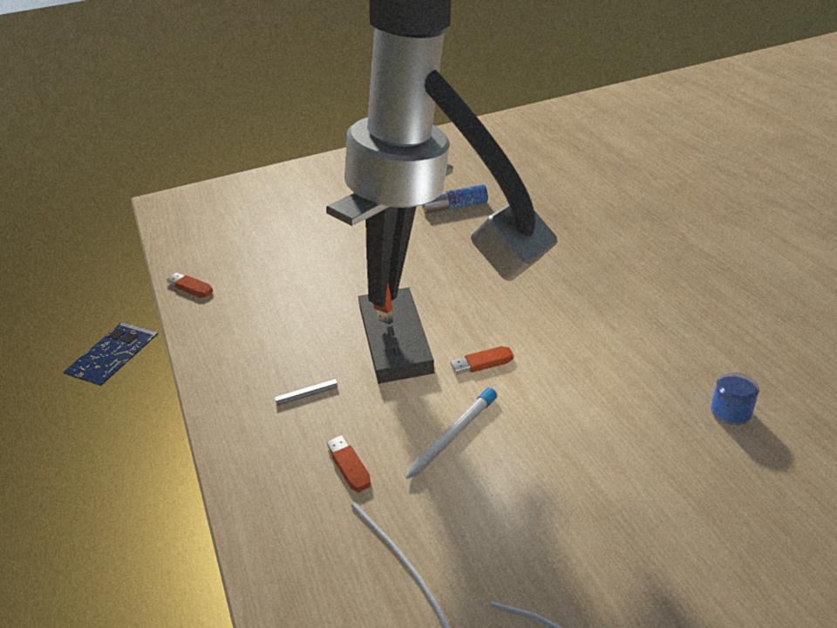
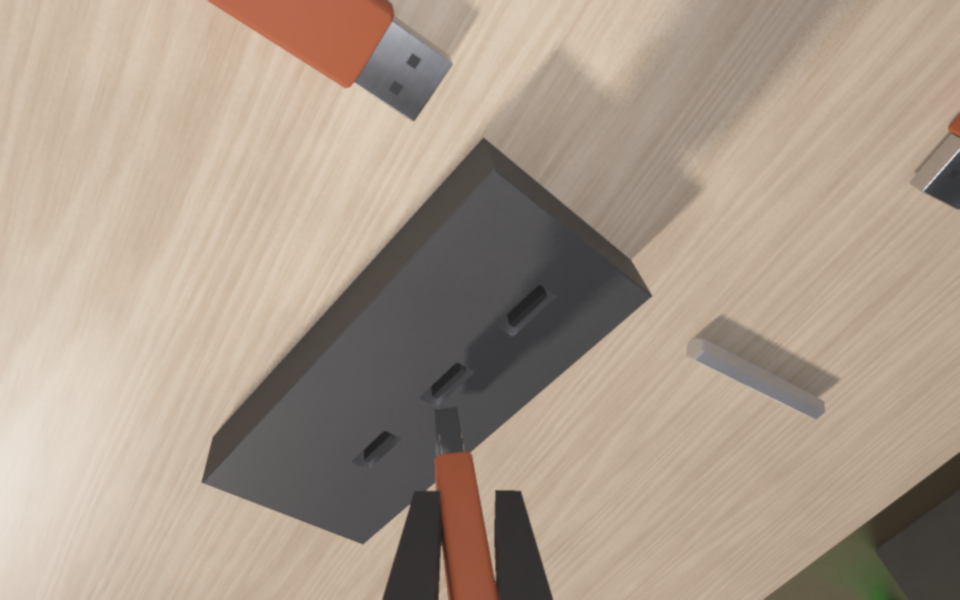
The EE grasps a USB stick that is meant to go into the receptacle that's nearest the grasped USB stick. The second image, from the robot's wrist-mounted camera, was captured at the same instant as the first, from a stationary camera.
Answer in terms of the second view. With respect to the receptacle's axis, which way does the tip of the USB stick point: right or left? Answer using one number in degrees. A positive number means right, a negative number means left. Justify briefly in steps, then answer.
Tip at (445,426)
30 mm back along its center line: (466,561)
If it were straight, that would be at (462,556)
The difference has a component of 2.9 px right
At about 5.89 px/mm, that's 2.9 / 5.89 = 0.5 mm
Its tail end leans asin(0.5 / 30) = 1° that way, so its tip points left
Final answer: -1

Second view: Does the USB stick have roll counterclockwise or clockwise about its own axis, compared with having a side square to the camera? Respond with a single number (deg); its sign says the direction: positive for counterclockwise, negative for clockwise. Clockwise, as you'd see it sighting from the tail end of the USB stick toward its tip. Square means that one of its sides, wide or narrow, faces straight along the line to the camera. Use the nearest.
-5

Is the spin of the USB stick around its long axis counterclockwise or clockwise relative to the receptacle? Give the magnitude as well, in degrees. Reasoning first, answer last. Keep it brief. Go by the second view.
Across its tip, its midline runs from (434,427) to (456,425)
Matched to the receptacle, that would run from (437,422) to (454,430)
So it's rolled about 41° counterclockwise
Final answer: 41° counterclockwise

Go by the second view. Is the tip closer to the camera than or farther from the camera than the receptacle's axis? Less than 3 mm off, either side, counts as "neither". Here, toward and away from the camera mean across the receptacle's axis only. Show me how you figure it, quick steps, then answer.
The second view: tip at (445,426), receptacle at (446,385)
The first view: tip at (385,321), receptacle at (390,331)
Let g be the gap along the axis, d the offset away from the second view's camera, and s the offset to the right in the second view
s ≈ -1.2 mm
In the second view it looks 8.4 mm out along the axis: 0.68 g + 0.73 d = 8.4
In the first view it looks -3.0 mm across the axis (right is positive): -0.79 d - 0.61 s = -3.0
Solving: g = 7.3 mm, d = 4.7 mm
Final answer: Farther

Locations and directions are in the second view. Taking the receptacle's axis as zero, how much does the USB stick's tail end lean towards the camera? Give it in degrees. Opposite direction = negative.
-4

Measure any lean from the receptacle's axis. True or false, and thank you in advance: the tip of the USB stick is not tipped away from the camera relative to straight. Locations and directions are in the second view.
True

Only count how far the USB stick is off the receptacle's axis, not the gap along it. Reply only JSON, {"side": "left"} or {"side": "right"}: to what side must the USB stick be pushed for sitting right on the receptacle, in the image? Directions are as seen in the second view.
{"side": "right"}
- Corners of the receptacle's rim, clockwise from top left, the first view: (386,326), (392,325), (395,335), (388,336)
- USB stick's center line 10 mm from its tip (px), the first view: (383,311)
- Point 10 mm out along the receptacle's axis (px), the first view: (389,321)
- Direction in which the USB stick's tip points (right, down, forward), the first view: [0.13, 0.79, 0.60]
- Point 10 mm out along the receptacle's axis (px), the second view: (451,419)
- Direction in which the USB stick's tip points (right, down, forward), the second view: [-0.16, -0.64, 0.76]
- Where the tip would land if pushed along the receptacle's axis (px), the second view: (442,402)
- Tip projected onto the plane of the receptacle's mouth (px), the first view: (386,328)

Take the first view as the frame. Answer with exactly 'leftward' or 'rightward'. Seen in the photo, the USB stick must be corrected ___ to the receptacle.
rightward

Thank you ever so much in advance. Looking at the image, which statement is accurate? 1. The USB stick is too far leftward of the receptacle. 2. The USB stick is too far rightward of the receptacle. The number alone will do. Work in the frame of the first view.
1
